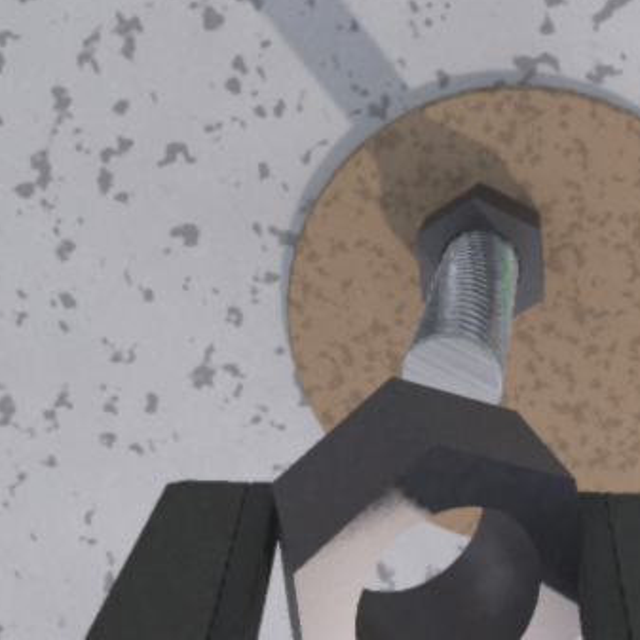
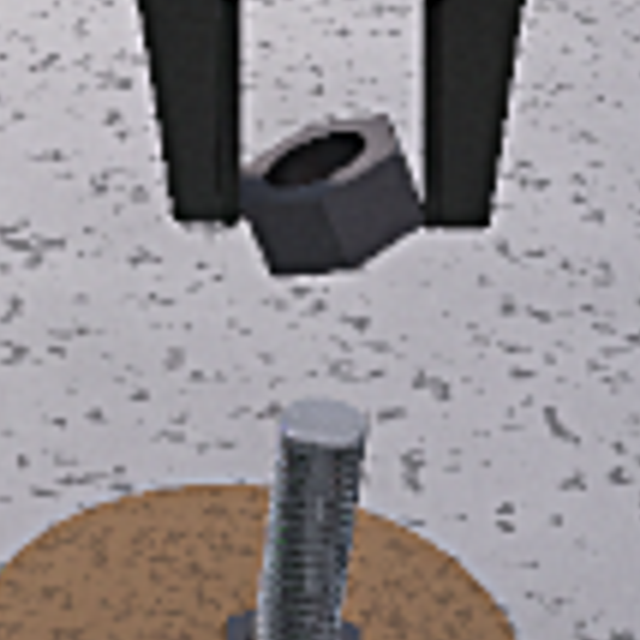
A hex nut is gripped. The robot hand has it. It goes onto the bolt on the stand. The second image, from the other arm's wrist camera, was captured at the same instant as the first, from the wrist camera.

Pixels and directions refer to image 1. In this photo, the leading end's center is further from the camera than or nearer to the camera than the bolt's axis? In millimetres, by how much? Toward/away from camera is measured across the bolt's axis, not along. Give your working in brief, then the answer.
Image 1: leading end at [406, 510], bolt at [450, 384]
Image 2: leading end at [346, 231], bolt at [324, 419]
Let g be the gap along the axis, d the offset away from image 1's camera, and s the offset to the right in image 1
s ≈ -0.9 mm
In image 1 it looks 9.6 mm out along the axis: 0.47 g + 0.88 d + 0.01 s = 9.6
In image 2 it looks 22.7 mm out along the axis: 0.85 g + 0.52 d + 0.11 s = 22.7
Solving: g = 29.9 mm, d = -5.1 mm
Final answer: Nearer, 5.1 mm
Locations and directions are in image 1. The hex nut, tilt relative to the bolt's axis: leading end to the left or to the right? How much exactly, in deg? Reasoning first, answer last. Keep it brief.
Leading end at [406, 510]
10 mm back along its center line: [450, 600]
If it were straight, that would be at [379, 608]
The difference has a component of 67.6 px to the right
At about 15.52 px/mm, that's 67.6 / 15.52 = 4.4 mm
Its rear end leans asin(4.4 / 10) = 26° that way, so its leading end points to the left
Final answer: Left, 26 deg
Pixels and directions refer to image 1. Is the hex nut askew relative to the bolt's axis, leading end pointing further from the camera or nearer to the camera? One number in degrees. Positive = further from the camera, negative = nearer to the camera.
8
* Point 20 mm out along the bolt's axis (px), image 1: [422, 493]
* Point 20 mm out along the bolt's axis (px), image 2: [341, 284]
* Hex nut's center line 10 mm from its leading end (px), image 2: [315, 160]
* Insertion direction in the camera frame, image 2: [-0.06, 0.76, 0.65]
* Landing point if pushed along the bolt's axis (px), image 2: [319, 441]
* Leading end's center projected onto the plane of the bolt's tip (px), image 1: [453, 339]
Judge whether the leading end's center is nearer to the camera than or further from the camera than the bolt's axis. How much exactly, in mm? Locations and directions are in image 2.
Nearer, 5.2 mm
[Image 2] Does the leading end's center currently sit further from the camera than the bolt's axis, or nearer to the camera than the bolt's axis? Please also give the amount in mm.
Nearer, 5.2 mm
